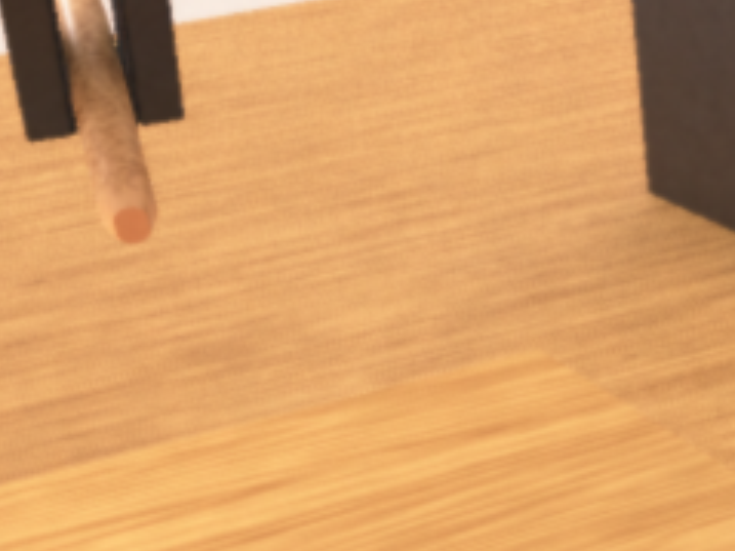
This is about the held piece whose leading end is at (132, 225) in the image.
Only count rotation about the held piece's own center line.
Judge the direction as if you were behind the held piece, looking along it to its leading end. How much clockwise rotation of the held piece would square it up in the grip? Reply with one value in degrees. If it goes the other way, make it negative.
-5
